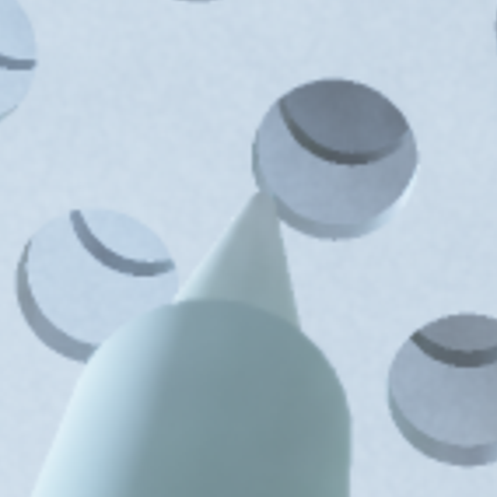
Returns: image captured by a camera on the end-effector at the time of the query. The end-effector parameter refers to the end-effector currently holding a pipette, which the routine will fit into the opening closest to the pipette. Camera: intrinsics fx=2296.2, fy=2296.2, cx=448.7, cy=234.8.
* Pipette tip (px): (260, 207)
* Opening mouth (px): (334, 160)
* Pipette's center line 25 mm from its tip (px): (235, 321)
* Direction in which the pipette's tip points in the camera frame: [-0.02, -0.27, 0.96]
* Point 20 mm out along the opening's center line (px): (316, 234)
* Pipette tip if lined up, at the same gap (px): (322, 208)

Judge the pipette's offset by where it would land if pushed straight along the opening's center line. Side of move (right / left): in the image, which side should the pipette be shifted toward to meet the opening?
Right

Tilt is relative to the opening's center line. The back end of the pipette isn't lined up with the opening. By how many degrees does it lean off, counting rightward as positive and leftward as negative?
+2°

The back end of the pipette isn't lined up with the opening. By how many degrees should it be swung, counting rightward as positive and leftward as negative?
-2°
